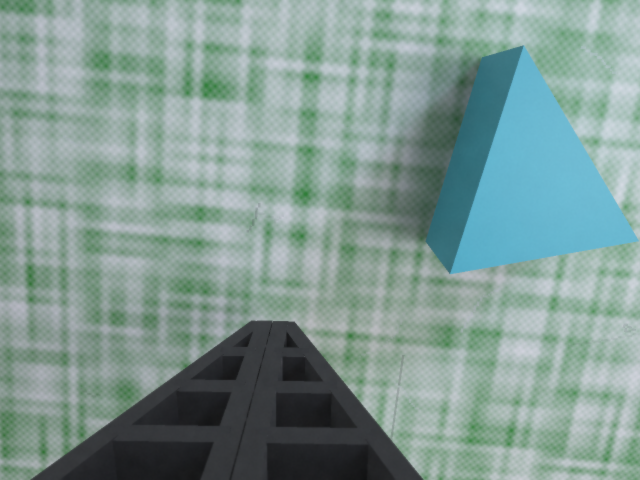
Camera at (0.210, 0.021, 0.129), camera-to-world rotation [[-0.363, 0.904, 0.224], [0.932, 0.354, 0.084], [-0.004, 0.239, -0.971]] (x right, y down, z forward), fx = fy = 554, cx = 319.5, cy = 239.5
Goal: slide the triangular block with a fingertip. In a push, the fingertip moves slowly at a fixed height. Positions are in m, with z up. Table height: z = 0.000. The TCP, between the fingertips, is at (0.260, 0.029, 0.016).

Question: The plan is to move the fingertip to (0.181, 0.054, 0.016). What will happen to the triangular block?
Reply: It slides, and turns clockwise by about 20° (seen from above).
